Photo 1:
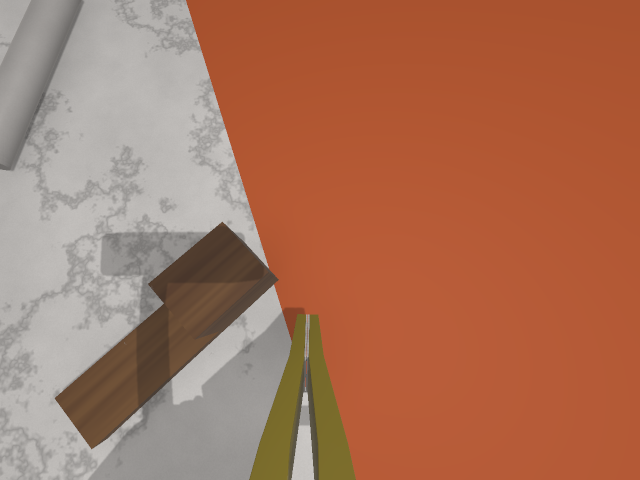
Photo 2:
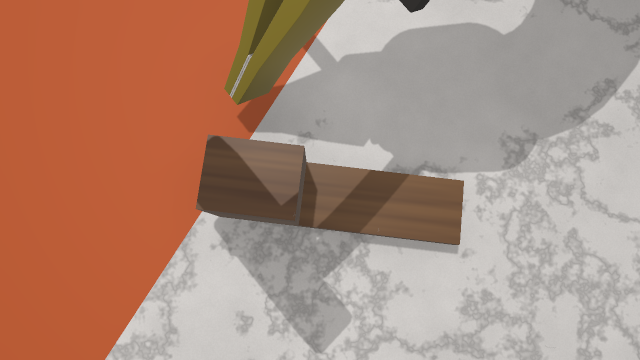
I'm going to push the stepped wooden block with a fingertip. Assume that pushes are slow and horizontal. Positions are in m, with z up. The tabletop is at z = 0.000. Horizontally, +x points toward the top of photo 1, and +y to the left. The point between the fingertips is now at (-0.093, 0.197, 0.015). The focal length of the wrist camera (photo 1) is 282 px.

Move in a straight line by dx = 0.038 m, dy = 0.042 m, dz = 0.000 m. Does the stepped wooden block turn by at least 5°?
Yes.

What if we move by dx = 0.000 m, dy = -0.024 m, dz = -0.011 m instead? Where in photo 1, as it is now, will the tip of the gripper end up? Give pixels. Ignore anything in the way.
(346, 329)
